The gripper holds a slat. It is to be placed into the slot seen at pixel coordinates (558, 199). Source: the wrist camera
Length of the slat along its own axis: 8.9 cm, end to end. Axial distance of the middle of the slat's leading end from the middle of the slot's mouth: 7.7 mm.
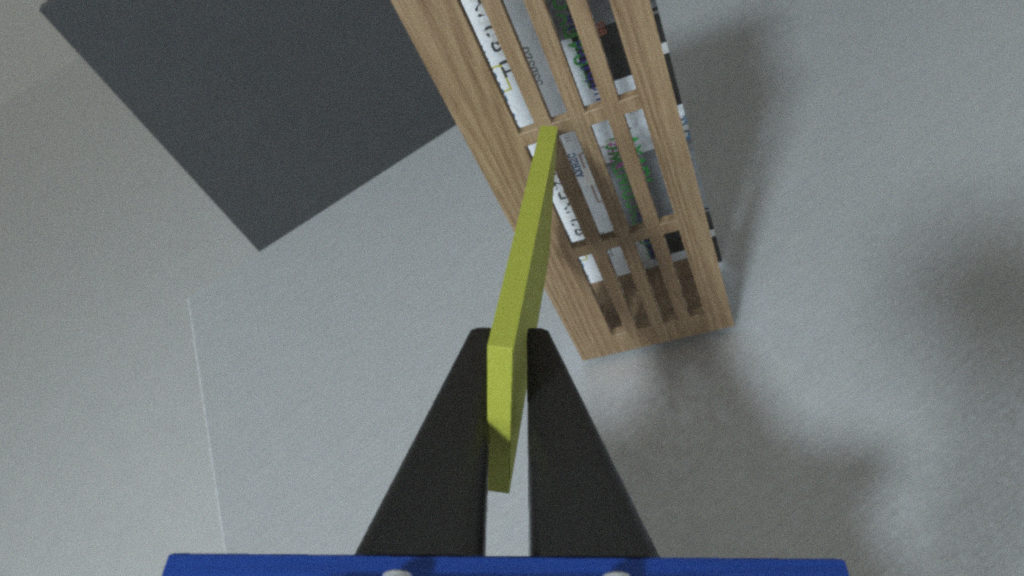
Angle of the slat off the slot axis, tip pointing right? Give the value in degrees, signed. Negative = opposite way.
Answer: 7
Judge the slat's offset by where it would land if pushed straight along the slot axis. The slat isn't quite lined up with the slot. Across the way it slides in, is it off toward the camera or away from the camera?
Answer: toward
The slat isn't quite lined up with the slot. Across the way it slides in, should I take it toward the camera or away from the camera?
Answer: away
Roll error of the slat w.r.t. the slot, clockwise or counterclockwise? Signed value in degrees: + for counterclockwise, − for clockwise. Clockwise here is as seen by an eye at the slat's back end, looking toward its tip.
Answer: -22
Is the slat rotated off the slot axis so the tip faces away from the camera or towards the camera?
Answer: Away
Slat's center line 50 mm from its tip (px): (524, 301)
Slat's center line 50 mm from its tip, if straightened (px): (551, 322)
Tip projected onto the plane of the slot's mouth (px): (544, 177)
